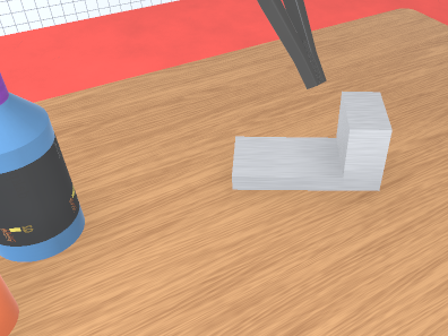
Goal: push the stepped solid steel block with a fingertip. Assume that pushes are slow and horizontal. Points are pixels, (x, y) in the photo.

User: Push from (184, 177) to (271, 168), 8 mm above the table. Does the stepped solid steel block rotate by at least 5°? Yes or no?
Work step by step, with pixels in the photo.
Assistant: In the photo, it goes mostly right.
The center of mass is at (331, 149). Projected to the push's height, it's at (329, 161).
The push's line passes through the center of mass.
Pushing right, through the center of mass, slides it with almost no turn.
Answer: No
